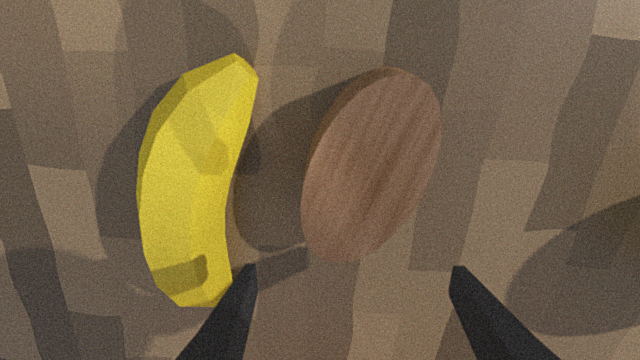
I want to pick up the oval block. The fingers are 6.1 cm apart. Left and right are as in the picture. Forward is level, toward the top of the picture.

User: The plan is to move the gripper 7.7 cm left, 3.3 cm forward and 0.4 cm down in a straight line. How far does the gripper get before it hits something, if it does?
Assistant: All the way
